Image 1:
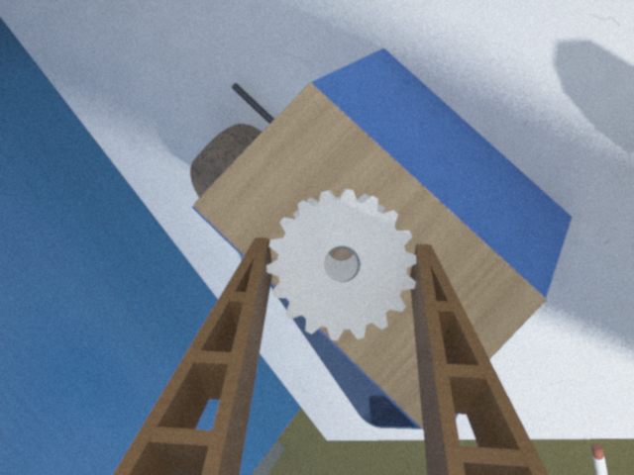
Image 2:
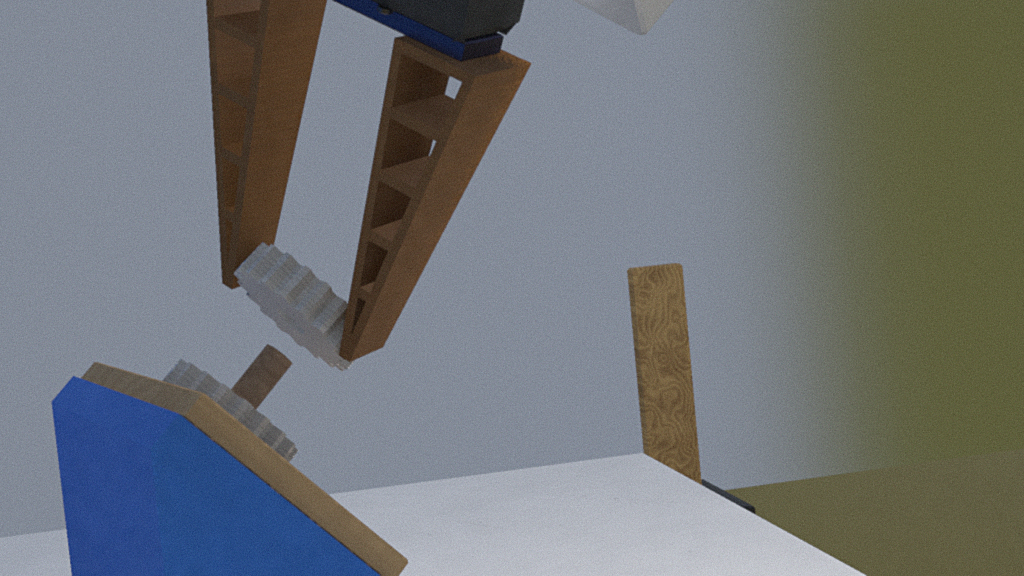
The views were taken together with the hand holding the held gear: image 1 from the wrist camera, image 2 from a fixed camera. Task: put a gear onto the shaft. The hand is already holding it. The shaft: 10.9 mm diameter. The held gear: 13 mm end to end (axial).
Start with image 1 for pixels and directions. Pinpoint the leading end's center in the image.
(340, 264)
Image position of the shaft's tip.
(341, 245)
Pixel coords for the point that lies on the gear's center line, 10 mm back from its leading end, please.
(341, 264)
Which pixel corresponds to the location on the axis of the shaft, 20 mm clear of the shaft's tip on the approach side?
(341, 243)
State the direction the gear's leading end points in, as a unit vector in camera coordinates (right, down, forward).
[0.01, 0.08, 1.00]
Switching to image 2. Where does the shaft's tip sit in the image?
(279, 354)
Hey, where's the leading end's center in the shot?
(290, 321)
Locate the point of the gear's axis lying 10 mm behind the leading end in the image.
(310, 299)
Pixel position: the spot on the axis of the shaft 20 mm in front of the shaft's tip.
(315, 308)
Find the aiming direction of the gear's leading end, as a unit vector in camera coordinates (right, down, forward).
[-0.62, 0.73, -0.29]
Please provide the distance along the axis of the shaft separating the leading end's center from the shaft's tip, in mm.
10.1
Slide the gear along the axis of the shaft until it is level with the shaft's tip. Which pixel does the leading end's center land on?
(271, 344)
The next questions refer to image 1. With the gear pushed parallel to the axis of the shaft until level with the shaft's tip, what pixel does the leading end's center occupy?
(340, 264)
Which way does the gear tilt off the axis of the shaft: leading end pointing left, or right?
left
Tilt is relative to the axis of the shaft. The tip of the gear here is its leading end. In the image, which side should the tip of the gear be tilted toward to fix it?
Right
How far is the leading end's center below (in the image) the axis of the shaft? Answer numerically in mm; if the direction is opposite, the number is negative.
7.5
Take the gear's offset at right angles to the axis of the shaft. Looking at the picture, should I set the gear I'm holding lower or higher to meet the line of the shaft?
higher
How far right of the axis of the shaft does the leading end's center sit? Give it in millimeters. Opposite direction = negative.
-0.3
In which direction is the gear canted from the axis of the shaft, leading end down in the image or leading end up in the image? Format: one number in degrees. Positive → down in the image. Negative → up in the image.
2
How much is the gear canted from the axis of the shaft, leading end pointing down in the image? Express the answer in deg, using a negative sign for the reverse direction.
2
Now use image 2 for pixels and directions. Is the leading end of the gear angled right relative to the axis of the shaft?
no
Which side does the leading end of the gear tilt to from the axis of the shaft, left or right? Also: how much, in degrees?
4° left
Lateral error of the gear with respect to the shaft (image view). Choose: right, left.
Left
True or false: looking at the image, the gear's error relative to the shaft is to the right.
False
